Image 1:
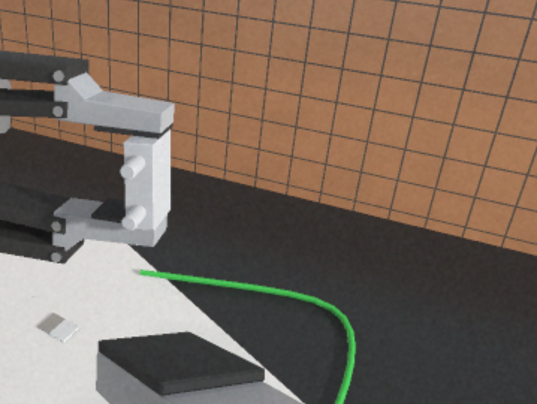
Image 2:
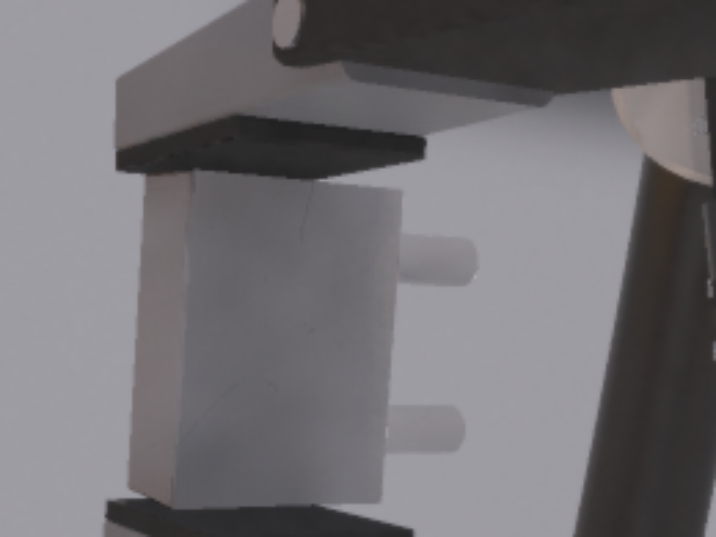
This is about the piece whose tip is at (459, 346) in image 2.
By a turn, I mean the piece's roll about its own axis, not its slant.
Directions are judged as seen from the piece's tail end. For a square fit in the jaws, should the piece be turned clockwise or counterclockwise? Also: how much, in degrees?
4.0° counterclockwise
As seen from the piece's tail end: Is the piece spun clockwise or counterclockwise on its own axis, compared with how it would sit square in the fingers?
Clockwise
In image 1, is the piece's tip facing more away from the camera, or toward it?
Toward
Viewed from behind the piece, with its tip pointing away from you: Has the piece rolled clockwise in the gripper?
Yes
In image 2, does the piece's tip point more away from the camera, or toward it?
Away
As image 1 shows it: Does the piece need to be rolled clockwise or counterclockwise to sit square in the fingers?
Clockwise
